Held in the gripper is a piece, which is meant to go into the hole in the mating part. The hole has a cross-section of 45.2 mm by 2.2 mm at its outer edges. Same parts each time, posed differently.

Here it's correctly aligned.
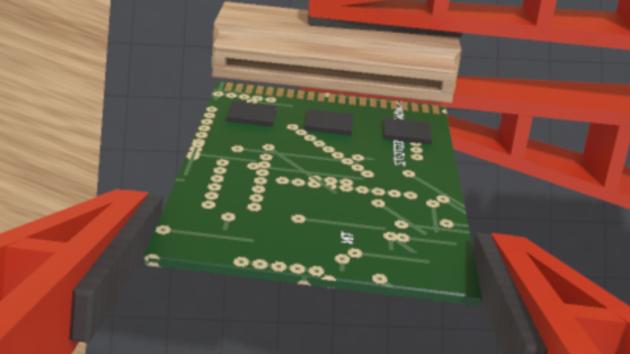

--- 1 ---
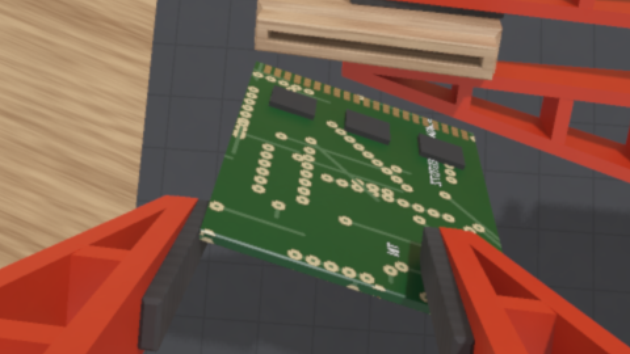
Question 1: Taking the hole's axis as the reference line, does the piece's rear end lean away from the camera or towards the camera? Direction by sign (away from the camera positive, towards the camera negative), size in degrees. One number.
2
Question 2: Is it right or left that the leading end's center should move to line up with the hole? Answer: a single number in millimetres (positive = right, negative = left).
0.3
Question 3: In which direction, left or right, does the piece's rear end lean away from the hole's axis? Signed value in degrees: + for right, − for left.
3
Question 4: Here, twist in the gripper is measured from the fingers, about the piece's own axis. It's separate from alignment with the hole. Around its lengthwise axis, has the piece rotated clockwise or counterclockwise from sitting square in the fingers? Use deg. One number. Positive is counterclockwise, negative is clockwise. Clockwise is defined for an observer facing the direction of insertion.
-13
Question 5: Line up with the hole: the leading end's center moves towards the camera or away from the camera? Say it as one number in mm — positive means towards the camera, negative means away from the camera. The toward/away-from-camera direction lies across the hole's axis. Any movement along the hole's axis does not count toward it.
5.3
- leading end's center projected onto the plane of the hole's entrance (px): [368, 72]
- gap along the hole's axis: 15.5 mm

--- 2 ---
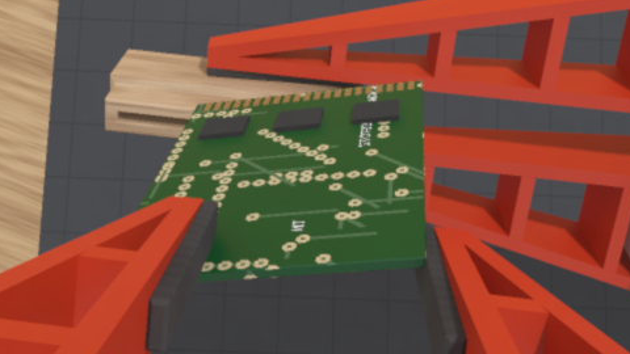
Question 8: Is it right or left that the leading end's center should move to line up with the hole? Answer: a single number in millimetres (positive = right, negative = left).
-14.3
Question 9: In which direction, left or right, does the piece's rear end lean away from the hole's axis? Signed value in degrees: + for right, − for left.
-3
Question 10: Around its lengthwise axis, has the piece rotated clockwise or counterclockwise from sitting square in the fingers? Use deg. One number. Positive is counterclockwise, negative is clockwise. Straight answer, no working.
15
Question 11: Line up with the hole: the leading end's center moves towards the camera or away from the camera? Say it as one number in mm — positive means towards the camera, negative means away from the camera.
-13.8
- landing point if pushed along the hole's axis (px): [308, 88]
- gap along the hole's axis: 3.7 mm

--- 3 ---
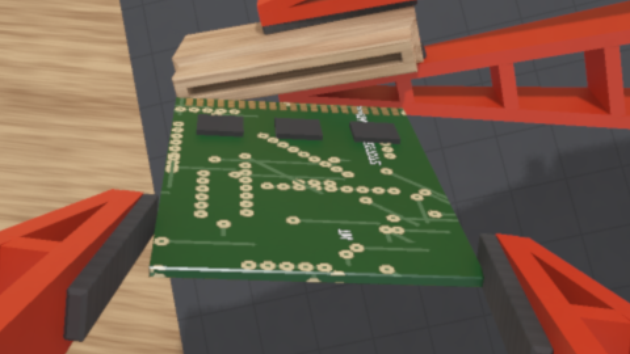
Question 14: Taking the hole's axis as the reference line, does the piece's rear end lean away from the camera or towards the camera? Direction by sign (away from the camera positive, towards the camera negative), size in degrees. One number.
-3
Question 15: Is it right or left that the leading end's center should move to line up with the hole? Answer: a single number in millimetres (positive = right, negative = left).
-0.9
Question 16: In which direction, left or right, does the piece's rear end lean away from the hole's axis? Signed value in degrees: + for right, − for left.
8
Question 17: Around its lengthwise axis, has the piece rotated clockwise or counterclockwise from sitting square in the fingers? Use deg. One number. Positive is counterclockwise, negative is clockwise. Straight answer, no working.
0
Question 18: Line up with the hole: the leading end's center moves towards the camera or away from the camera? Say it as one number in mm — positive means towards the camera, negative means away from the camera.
2.3
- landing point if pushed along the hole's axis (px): [294, 87]
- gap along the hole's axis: 9.5 mm

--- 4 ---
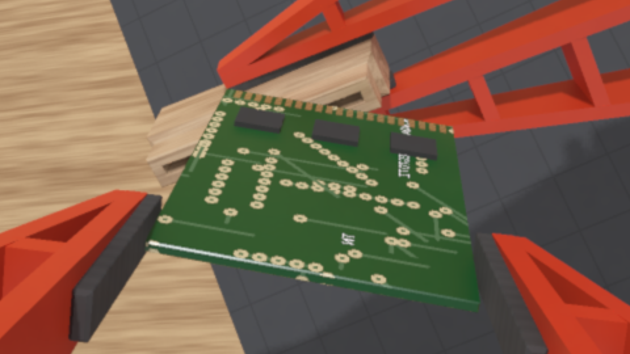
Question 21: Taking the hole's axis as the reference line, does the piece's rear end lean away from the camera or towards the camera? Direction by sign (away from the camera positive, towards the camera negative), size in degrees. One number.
-3
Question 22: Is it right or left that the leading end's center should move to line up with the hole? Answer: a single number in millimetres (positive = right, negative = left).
-14.5
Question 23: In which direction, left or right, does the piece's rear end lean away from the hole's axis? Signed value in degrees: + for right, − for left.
-2
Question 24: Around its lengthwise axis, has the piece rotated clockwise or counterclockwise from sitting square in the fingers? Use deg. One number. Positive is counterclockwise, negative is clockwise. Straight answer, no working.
-3
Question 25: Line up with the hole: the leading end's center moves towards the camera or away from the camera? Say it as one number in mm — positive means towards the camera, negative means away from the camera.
-10.3
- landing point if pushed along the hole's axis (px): [338, 102]
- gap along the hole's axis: 3.6 mm

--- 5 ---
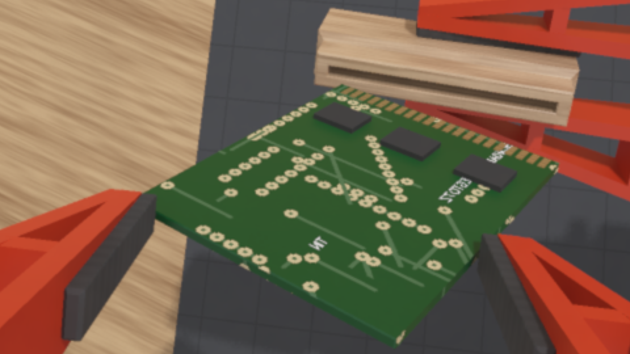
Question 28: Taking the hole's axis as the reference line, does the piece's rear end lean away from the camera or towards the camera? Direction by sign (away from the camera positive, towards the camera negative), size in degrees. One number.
-1
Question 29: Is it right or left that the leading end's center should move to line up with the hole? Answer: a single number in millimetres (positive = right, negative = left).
-1.4
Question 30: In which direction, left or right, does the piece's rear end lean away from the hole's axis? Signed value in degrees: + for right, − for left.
-24
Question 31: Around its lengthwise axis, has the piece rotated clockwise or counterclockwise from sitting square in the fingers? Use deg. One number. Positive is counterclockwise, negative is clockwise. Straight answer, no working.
0
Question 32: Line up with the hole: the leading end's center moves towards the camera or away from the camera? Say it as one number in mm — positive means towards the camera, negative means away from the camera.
1.9
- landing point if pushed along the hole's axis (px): [445, 98]
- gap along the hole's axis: 11.5 mm

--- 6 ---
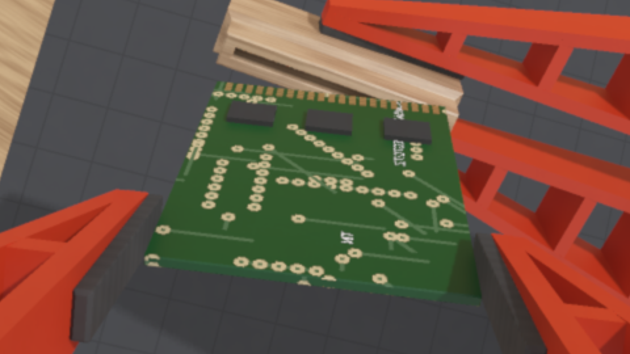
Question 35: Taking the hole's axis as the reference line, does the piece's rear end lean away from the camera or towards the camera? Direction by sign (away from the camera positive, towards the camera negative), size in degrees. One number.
-1
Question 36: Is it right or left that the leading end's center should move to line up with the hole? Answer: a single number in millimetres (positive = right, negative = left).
1.5
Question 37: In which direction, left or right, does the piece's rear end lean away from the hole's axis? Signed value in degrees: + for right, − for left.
-2
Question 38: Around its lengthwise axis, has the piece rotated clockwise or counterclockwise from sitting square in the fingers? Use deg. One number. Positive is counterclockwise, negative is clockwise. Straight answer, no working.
0
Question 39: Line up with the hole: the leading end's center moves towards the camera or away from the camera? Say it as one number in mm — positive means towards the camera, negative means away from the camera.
-1.9
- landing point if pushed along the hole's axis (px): [330, 81]
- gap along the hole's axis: 7.4 mm

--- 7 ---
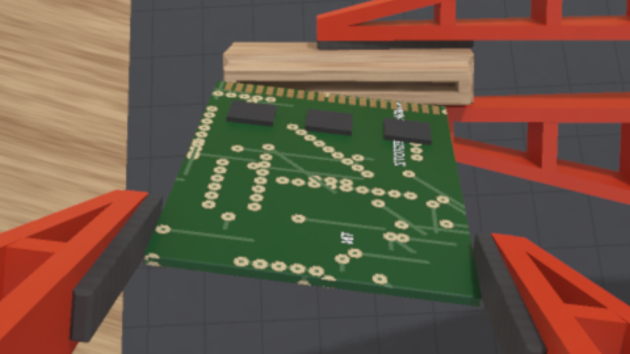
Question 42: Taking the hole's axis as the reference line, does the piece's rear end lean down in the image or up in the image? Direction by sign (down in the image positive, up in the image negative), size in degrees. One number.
12
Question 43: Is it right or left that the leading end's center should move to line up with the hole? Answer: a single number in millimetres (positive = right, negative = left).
2.8
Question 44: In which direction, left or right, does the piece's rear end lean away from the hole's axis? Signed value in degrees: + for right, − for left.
0
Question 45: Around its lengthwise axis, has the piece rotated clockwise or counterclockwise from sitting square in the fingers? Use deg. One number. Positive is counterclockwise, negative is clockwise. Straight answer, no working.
0
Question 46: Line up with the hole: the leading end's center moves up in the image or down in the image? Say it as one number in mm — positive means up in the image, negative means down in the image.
0.3
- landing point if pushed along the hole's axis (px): [331, 88]
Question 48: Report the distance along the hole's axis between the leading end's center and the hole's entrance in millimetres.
Hard to tell from nearly end-on: probably 5 to 23 mm. A look from the side would help.
